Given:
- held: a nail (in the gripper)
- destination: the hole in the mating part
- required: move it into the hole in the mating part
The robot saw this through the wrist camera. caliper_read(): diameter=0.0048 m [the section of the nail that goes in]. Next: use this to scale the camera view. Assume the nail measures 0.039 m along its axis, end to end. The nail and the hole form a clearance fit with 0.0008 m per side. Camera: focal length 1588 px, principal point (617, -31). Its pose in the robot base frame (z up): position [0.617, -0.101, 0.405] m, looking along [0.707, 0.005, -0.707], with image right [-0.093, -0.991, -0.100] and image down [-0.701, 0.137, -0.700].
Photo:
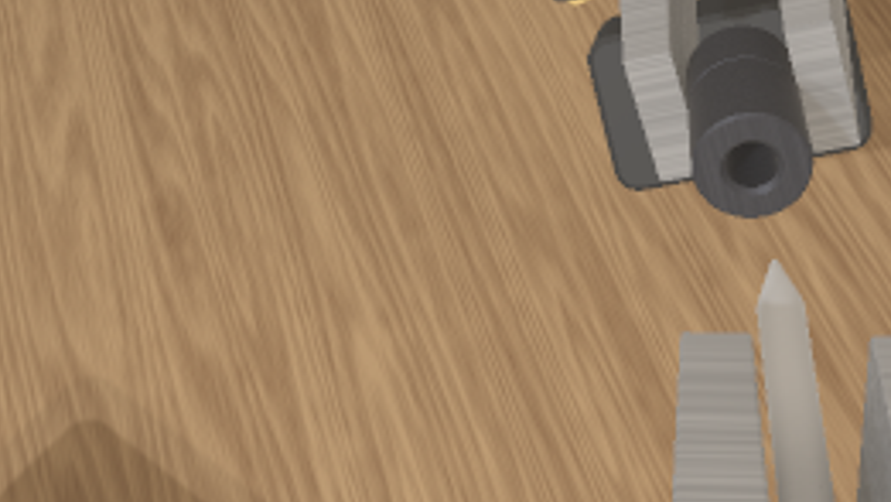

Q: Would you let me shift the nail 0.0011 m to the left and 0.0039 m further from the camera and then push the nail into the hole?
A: No. Tilt the nail's rear end 4 degrees nearer to the camera, pivoting on its tip. Then make that move, and slide it straight in.
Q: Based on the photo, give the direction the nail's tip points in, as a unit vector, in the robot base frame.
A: [0.95, -0.06, -0.30]
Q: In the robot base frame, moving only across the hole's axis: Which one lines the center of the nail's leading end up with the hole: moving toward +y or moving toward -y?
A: +y
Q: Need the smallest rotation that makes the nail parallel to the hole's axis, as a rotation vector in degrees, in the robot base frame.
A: [0, 4, 0]
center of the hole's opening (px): (752, 167)
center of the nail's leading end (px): (774, 261)
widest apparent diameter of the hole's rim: 53 px
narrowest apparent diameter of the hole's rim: 46 px
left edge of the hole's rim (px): (726, 171)
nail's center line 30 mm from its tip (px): (803, 481)
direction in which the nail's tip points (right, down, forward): [0.00, -0.47, 0.88]
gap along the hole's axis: 0.0253 m
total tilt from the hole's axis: 4 degrees
